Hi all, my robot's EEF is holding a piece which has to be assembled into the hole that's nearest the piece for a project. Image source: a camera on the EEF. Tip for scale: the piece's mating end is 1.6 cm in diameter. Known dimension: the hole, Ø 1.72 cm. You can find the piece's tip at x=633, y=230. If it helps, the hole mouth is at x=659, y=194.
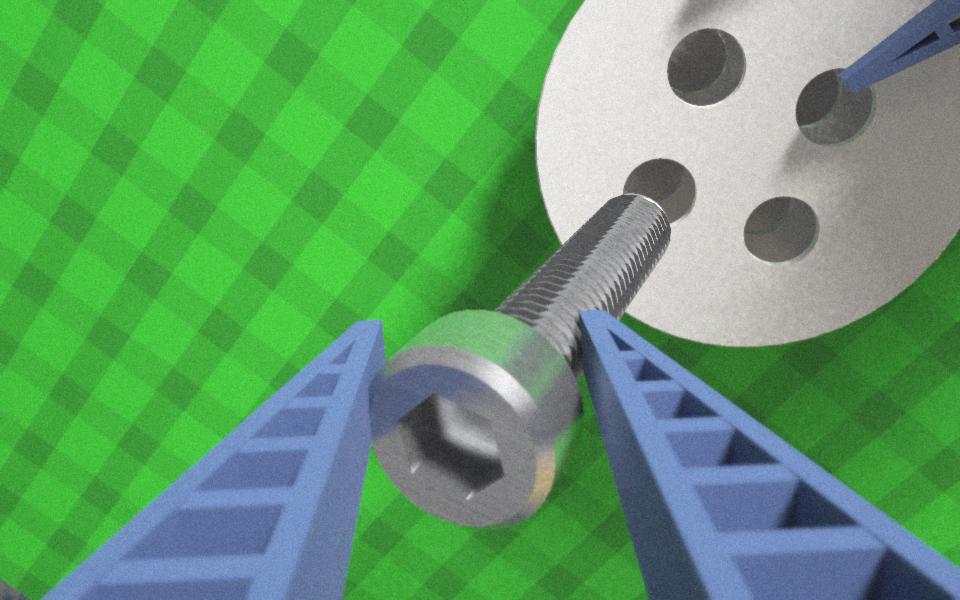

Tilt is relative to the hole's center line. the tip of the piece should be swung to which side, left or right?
left
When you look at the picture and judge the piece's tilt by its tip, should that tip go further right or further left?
The tip should go further left.
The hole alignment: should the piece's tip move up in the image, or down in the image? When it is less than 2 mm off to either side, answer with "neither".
neither
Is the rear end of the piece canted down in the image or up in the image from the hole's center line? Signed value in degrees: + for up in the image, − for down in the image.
-3
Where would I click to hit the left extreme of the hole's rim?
x=622, y=193
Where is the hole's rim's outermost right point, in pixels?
x=696, y=195
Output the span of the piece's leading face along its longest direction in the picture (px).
72
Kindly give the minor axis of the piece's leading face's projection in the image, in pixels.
67
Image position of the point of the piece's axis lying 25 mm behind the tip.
x=597, y=273
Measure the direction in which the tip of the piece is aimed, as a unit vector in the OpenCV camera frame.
[0.41, -0.37, 0.83]
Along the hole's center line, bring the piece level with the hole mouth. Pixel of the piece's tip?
x=627, y=192
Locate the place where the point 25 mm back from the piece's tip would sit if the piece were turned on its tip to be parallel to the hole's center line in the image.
x=639, y=269
